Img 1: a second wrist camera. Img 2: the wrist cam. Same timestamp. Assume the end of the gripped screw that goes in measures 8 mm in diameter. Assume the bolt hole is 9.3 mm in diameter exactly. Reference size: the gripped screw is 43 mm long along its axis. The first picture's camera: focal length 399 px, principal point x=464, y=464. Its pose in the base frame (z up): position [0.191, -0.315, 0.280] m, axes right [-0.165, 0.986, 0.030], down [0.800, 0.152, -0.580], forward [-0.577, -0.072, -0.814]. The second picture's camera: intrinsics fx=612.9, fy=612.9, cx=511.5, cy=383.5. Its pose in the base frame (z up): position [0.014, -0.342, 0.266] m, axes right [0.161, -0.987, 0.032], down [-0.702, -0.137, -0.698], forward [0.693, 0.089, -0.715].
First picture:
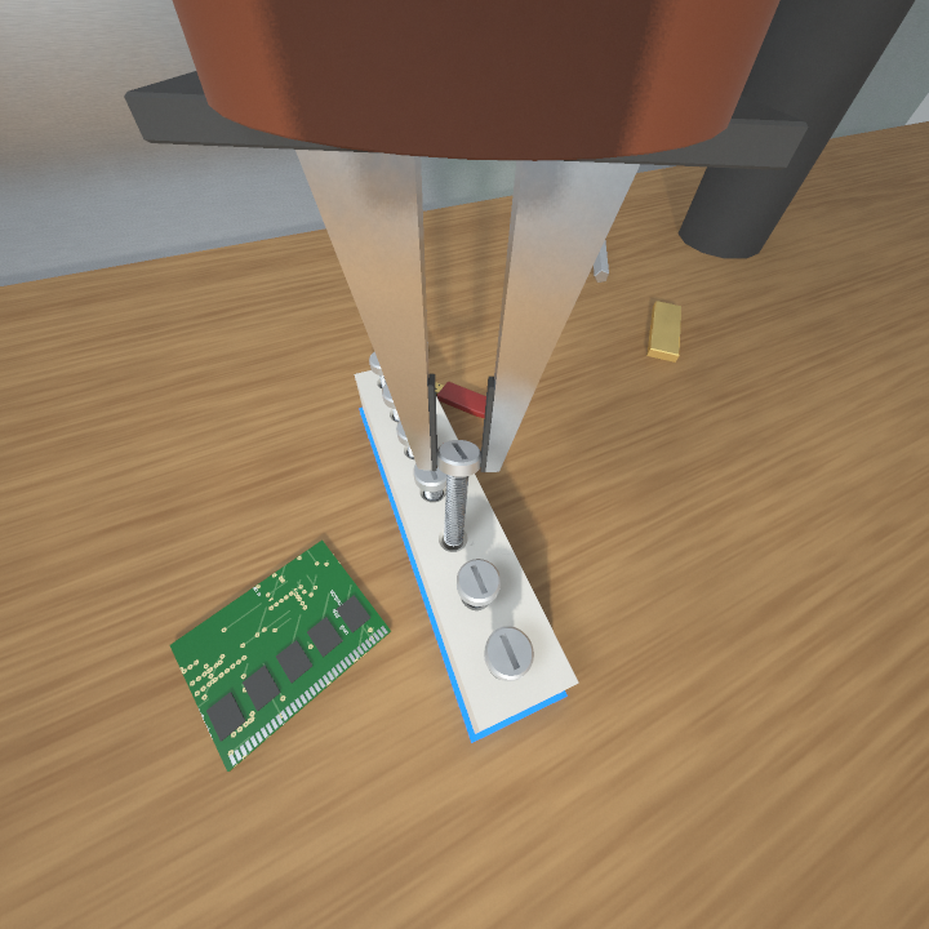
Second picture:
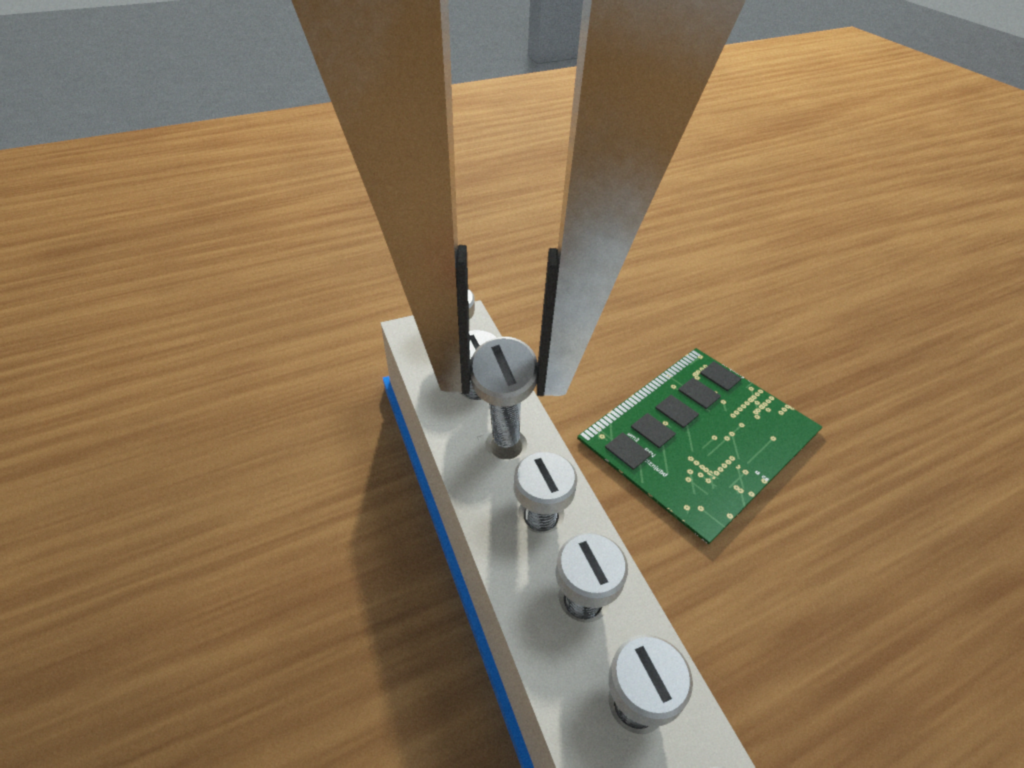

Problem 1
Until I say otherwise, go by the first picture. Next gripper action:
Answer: Tilt the gripped screw's tail end 2° left and 19° toward the camera, pivoting on its tip. Move the gripped screw 1.3 mm away from the camera. Then slide it straight in.
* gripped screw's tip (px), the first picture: x=453, y=539
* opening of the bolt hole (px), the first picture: x=453, y=538
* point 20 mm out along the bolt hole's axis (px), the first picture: x=453, y=515
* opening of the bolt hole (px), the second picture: x=506, y=443
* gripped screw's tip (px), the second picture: x=506, y=435
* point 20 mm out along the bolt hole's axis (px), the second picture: x=508, y=395
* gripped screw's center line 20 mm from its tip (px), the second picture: x=505, y=406
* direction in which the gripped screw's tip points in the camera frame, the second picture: [0.00, 0.43, 0.90]
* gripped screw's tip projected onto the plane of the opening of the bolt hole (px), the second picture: x=506, y=440
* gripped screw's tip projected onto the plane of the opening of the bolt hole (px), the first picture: x=453, y=541
